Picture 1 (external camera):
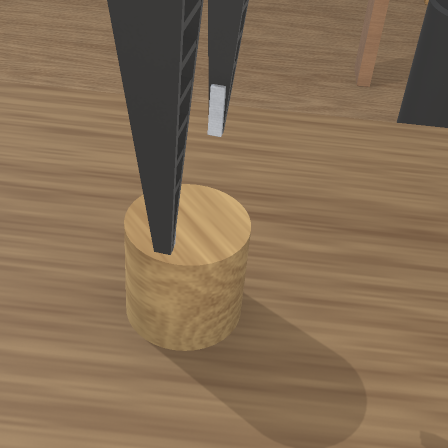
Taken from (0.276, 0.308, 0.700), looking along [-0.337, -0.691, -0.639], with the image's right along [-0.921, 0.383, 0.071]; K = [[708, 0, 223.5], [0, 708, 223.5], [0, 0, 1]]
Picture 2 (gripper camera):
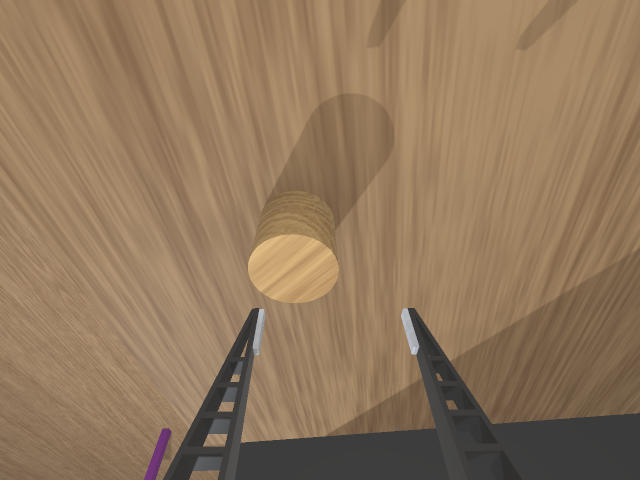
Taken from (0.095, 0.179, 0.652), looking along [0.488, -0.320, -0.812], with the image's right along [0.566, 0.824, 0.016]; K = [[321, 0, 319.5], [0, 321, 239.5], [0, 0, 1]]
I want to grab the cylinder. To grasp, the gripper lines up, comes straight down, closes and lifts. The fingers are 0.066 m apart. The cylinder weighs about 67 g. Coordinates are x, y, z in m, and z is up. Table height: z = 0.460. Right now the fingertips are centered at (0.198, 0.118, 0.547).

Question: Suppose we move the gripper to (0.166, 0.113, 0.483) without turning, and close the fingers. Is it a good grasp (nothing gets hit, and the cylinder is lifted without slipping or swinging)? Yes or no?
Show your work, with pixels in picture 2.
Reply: Open fingertips: (237, 204) and (346, 204)
Their height above the table: 0.023 m
Way in: clear.
The fingers overlap it by 0.028 m from their tips.
They only catch its edge, so the first finger pushes it aside.
Answer: No

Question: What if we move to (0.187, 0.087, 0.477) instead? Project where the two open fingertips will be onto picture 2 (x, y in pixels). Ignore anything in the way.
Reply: (231, 242) and (329, 242)

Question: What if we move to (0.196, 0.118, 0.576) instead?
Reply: (253, 363) and (414, 362)

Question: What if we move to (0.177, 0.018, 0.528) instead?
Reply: (117, 335) and (228, 334)

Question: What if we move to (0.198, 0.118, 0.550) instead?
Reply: (265, 318) and (403, 318)
